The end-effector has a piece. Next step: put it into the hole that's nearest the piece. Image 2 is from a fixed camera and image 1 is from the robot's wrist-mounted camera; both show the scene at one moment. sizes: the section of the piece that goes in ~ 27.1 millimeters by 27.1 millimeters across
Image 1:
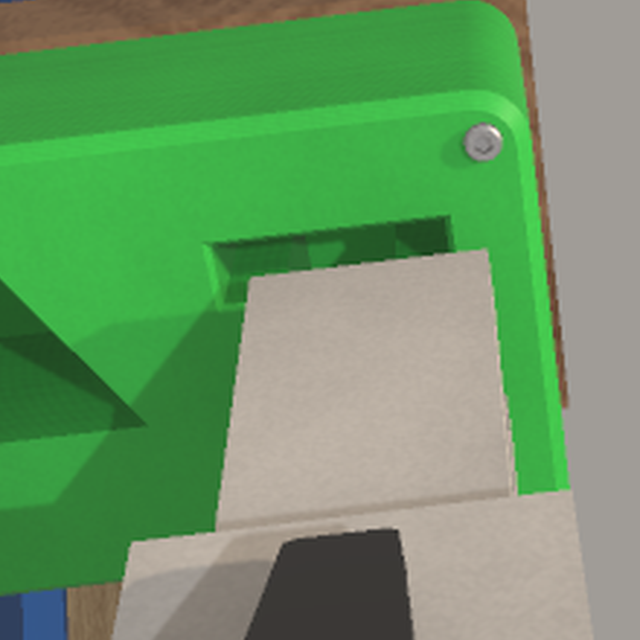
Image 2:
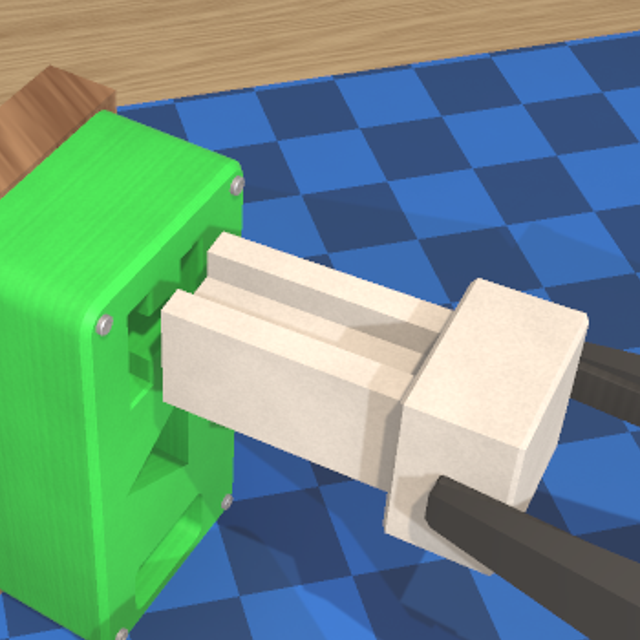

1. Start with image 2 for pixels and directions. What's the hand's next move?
Tilt the piece's back end 3.5° toward the bottom of the picture and 2.3° toward the viewer, pivoting on its tip. Shift the piece 0.0036 m toward the bottom of the picture and 0.0035 m away from the viewer. Then push it straight in.
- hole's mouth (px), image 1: (346, 339)
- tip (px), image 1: (386, 362)
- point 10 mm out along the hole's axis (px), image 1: (342, 379)
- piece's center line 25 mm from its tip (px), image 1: (385, 491)
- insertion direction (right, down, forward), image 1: [-0.05, -0.52, 0.85]
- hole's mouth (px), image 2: (166, 323)
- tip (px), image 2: (193, 316)
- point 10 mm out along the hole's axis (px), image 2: (206, 341)
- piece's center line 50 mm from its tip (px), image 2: (416, 400)
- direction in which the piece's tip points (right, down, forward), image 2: [-0.86, -0.32, 0.40]
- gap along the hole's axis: 0.0064 m
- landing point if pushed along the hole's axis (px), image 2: (167, 305)
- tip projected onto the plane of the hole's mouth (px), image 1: (387, 337)
